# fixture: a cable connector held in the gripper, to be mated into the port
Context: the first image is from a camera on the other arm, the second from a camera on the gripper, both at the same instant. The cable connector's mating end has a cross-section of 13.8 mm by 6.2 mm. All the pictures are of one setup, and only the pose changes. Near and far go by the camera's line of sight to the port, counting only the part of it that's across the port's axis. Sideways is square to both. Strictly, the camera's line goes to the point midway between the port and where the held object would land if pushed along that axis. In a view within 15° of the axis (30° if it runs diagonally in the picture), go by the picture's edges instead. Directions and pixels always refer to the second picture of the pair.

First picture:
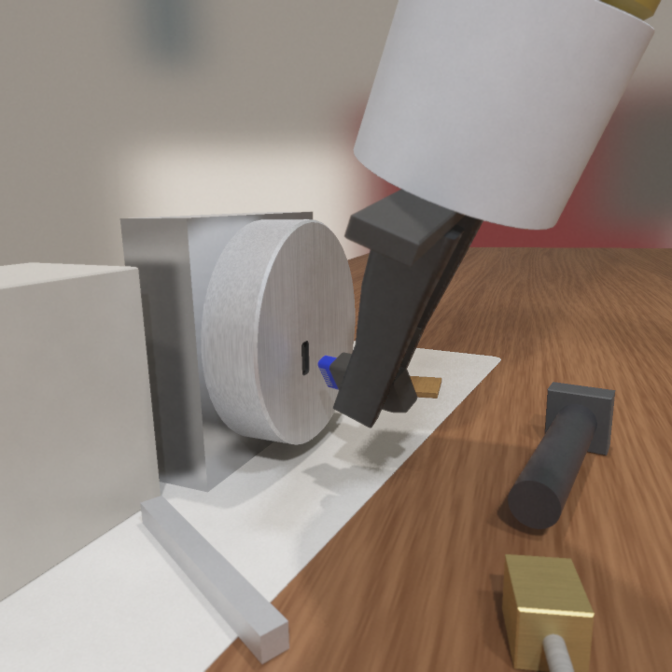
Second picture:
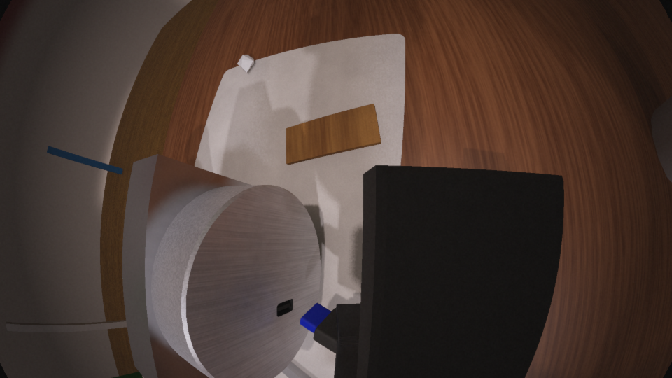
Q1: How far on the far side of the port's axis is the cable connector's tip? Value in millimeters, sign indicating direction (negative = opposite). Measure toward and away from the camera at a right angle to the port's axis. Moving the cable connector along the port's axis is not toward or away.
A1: 4.5
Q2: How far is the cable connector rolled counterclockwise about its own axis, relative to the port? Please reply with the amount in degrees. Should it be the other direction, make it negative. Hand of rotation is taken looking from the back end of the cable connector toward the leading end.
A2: 26.5
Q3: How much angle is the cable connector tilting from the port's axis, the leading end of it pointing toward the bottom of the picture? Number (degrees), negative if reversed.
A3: -20.0
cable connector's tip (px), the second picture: (308, 313)
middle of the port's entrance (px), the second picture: (285, 307)
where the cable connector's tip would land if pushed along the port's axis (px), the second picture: (290, 308)
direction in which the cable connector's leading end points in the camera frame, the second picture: [-0.83, -0.35, 0.43]
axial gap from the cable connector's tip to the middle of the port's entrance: 10.5 mm

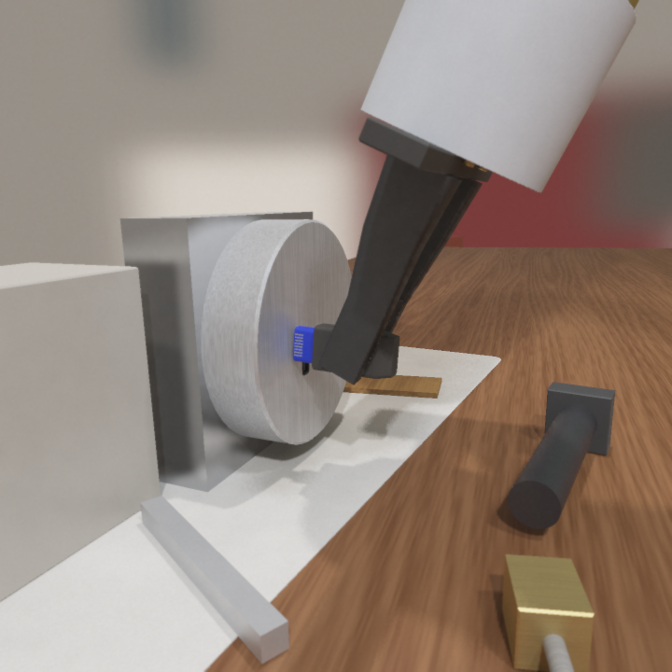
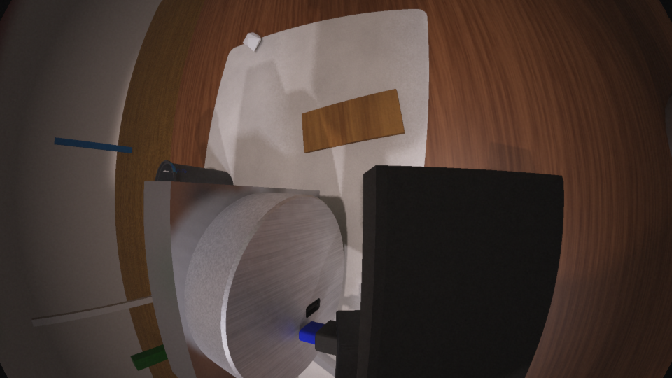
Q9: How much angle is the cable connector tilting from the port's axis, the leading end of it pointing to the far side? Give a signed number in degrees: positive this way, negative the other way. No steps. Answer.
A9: -1.2
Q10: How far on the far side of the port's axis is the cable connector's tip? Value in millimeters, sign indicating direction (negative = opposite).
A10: -1.9
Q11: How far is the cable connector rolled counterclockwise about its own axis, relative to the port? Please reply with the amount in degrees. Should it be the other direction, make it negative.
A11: -5.1
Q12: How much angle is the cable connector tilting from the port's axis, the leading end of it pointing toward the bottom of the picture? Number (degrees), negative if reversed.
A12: 3.9
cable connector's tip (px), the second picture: (305, 330)
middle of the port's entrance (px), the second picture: (313, 307)
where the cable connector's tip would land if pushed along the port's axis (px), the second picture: (304, 329)
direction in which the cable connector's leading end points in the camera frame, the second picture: [-0.93, 0.00, 0.37]
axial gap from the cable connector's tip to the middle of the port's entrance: 0.9 mm

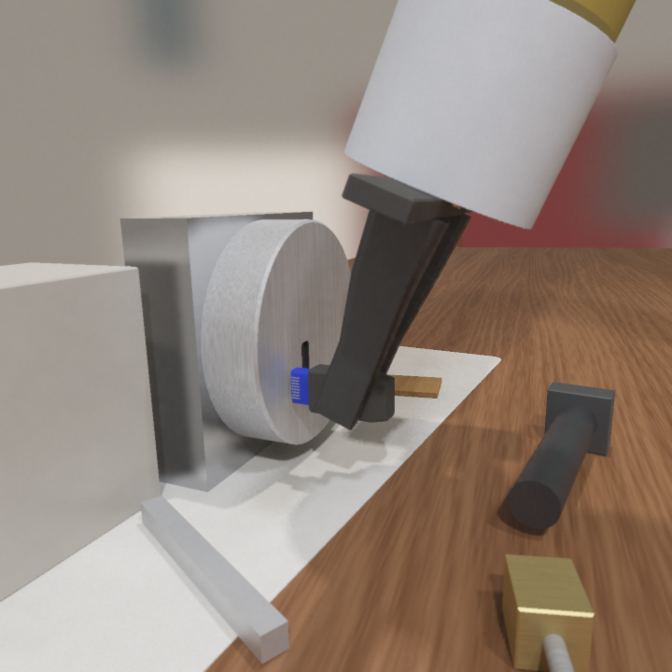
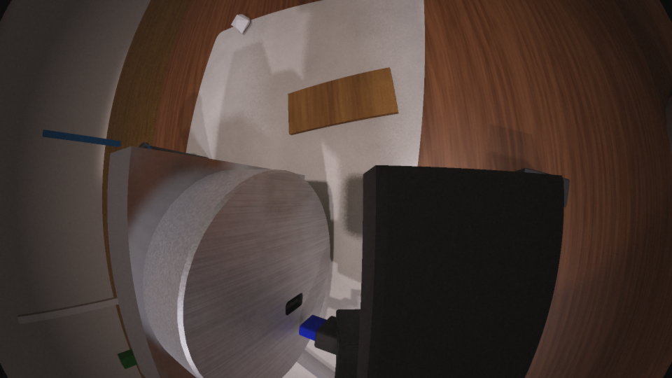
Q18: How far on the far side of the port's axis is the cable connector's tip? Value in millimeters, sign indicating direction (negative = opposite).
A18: 13.8
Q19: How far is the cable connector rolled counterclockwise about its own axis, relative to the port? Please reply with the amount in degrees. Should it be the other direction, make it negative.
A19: 0.0
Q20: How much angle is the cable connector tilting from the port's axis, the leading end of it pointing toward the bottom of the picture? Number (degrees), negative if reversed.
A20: -3.9
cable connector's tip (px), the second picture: (306, 324)
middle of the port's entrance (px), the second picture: (294, 303)
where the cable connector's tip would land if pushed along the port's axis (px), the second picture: (302, 323)
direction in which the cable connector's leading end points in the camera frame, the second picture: [-0.92, -0.13, 0.38]
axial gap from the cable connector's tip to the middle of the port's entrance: 2.2 mm

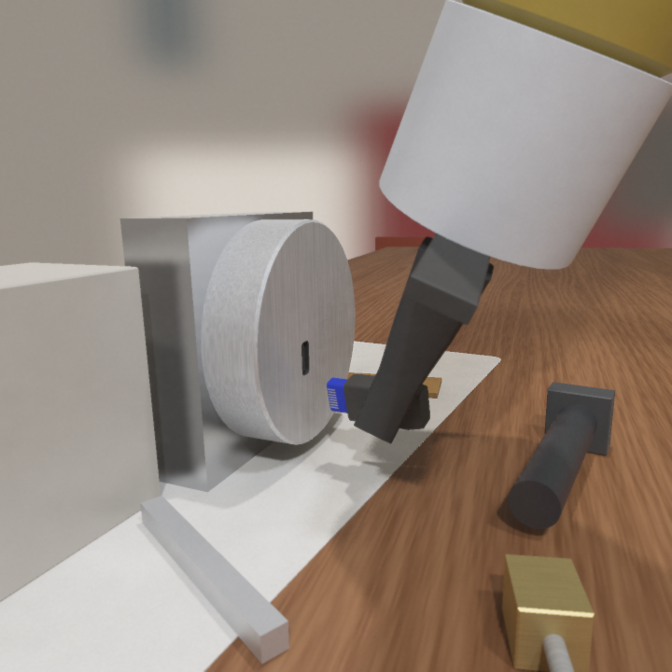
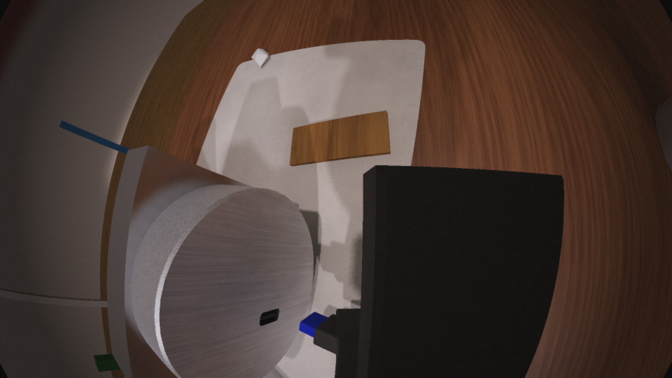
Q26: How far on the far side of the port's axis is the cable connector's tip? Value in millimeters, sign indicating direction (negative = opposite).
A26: 13.1
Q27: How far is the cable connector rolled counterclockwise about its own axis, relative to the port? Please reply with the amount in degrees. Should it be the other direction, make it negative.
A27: 11.9
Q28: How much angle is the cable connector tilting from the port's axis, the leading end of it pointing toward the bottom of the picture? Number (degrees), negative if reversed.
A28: -6.0
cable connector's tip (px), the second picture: (307, 320)
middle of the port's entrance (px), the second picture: (269, 317)
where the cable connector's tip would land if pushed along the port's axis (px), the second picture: (286, 313)
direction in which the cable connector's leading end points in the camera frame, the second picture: [-0.88, -0.17, 0.45]
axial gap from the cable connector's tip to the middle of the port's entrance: 12.1 mm

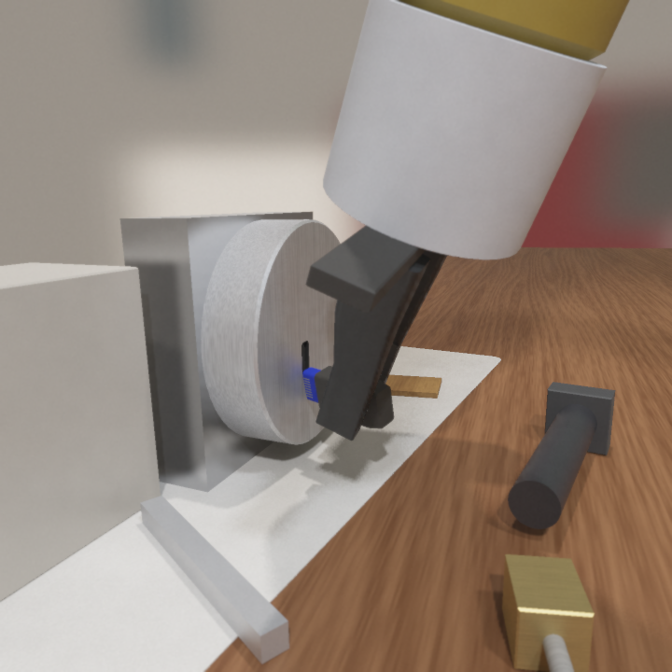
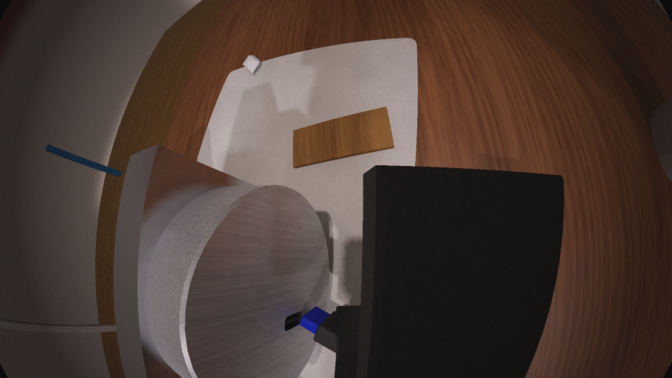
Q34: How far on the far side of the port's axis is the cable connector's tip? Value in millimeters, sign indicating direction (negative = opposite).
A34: 10.1
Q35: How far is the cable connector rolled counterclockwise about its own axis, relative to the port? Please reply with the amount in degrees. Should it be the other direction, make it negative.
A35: 11.9
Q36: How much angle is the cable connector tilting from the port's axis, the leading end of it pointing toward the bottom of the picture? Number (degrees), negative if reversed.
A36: -18.0
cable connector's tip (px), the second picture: (308, 315)
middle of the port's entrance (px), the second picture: (293, 320)
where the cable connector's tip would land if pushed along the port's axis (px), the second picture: (305, 314)
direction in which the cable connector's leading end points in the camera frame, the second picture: [-0.86, -0.33, 0.40]
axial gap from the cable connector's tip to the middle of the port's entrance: 1.4 mm

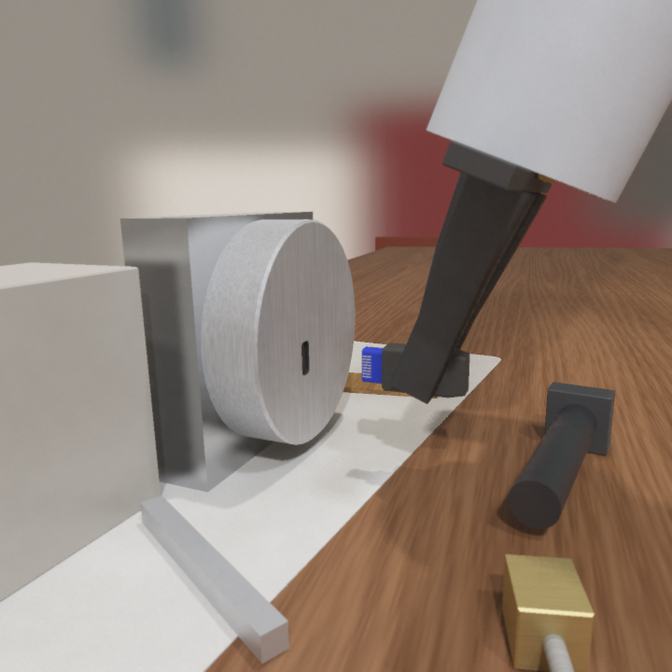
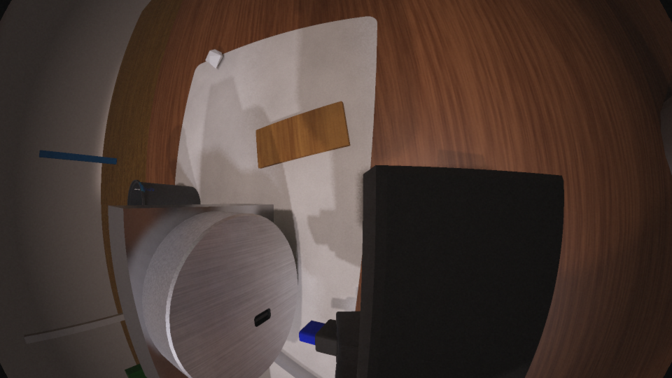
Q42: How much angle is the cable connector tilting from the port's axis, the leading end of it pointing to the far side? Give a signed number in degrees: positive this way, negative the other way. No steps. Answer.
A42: 0.0
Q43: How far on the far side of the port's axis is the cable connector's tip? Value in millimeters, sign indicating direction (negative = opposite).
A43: 0.0
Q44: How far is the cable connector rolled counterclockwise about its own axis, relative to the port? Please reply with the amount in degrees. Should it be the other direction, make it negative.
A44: 0.0
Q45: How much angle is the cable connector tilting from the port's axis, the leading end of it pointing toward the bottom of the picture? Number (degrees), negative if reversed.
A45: 0.0
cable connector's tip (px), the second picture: (305, 330)
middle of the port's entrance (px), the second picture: (262, 317)
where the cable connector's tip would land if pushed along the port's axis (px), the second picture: (262, 317)
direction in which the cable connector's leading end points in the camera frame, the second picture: [-0.93, 0.00, 0.37]
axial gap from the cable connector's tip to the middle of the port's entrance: 26.1 mm
